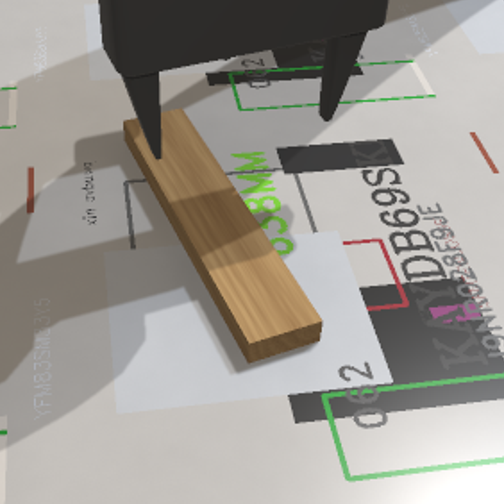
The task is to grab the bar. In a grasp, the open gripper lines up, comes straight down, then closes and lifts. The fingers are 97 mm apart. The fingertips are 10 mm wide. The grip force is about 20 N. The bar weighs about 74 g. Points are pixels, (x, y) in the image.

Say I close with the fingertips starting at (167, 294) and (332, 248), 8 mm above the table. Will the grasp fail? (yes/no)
no
